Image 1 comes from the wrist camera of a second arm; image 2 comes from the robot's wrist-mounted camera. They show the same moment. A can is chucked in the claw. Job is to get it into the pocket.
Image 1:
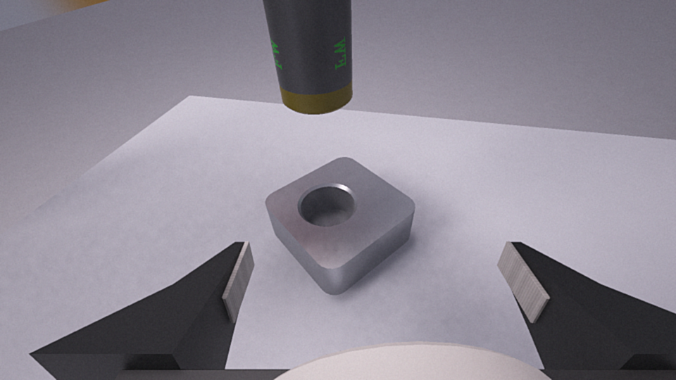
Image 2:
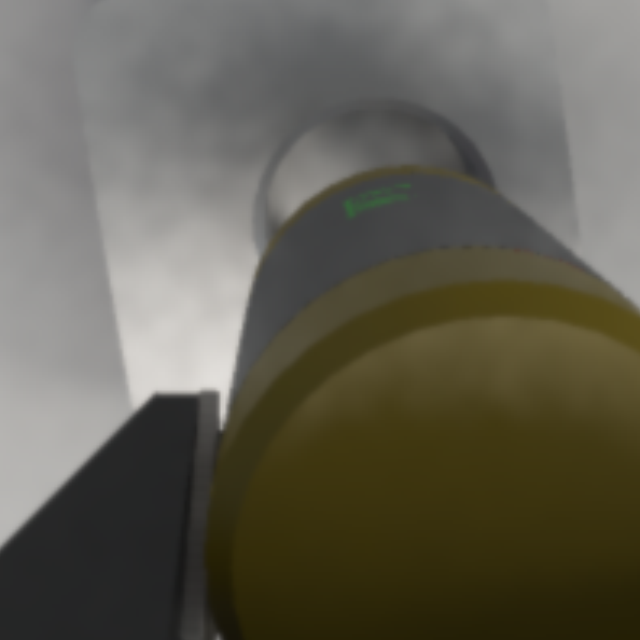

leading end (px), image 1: (317, 99)
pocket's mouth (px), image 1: (327, 203)
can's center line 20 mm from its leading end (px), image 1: (313, 61)
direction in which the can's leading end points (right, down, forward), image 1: [0.04, 0.72, 0.69]
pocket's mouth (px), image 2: (377, 222)
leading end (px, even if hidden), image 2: (406, 322)
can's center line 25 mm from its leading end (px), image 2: (424, 373)
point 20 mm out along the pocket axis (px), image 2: (384, 239)
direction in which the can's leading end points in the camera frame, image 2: [0.00, -0.10, 1.00]
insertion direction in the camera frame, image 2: [0.00, -0.10, 1.00]
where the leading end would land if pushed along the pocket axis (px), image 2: (371, 225)
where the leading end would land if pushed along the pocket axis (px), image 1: (328, 202)
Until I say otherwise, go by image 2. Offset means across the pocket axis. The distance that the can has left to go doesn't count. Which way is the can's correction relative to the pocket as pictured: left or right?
Right
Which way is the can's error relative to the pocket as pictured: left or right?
Left
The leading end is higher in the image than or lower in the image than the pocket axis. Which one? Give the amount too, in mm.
0.6 mm lower
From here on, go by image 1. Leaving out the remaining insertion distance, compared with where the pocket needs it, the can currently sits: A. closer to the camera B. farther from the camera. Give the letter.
B
